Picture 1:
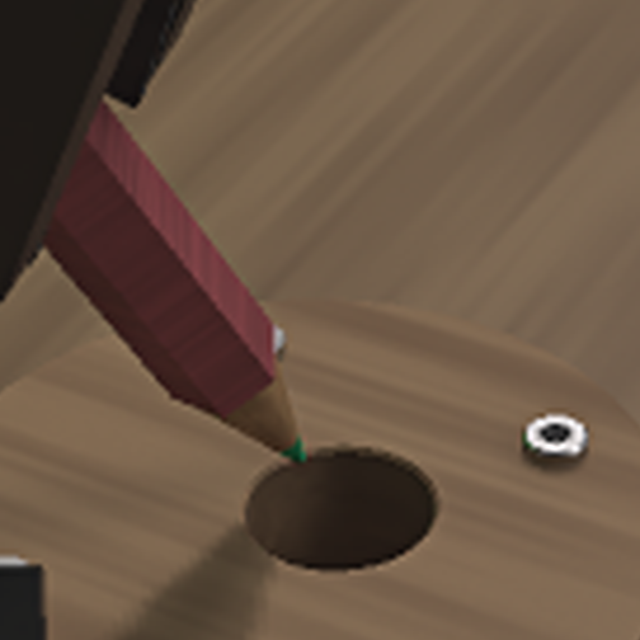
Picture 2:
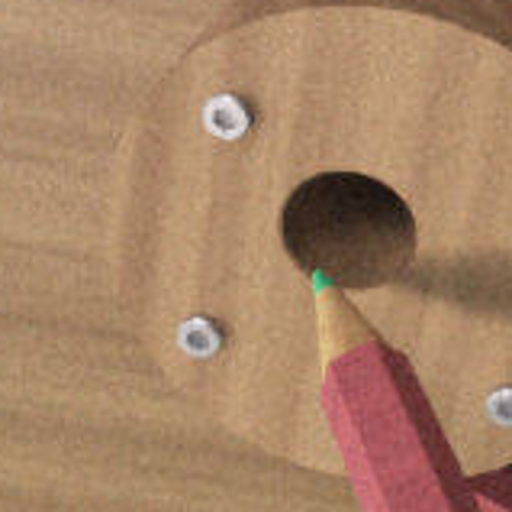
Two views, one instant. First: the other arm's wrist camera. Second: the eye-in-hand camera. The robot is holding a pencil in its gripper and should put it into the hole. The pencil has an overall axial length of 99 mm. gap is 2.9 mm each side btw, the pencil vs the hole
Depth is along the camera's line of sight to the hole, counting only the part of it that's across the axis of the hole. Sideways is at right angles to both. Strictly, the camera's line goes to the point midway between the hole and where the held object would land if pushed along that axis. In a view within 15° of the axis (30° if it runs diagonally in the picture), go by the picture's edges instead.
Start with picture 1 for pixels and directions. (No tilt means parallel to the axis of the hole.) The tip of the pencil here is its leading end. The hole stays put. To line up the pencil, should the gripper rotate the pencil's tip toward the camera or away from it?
Rotate the tip 25° toward the camera.

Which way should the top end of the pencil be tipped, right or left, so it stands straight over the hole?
It should be tipped right.

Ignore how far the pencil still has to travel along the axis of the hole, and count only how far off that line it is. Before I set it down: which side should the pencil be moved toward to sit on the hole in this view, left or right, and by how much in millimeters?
Right, 2.9 millimeters

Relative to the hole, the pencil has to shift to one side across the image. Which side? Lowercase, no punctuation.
right

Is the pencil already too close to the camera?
No

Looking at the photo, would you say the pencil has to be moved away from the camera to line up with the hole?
No
